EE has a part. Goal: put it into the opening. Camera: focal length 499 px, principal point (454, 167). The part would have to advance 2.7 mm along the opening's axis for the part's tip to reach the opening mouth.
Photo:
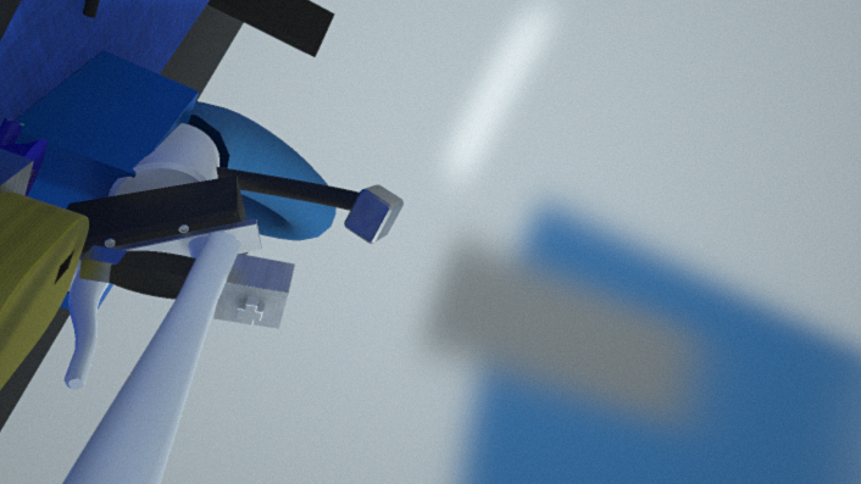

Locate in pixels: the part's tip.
(86, 261)
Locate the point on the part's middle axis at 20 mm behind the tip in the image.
(184, 278)
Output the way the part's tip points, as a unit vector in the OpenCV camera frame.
[-0.93, -0.24, -0.27]
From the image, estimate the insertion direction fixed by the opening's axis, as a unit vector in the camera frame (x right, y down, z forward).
[-0.85, -0.40, -0.34]
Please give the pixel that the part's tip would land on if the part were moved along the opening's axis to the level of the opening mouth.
(72, 257)
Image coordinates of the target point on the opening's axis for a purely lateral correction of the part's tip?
(78, 271)
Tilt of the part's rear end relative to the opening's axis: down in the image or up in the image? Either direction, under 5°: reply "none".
up
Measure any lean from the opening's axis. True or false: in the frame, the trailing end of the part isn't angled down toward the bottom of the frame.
True
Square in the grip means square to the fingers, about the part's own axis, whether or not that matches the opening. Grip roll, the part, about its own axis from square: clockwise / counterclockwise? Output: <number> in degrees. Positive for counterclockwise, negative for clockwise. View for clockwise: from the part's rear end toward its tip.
-20
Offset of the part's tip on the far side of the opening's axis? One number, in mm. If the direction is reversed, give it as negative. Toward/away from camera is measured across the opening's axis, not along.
2
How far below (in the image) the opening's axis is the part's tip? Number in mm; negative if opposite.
-2
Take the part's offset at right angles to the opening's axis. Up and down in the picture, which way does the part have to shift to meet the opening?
Down
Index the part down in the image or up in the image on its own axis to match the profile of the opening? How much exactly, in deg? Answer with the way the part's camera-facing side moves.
5° down
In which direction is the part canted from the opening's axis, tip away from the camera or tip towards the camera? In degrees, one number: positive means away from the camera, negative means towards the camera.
7
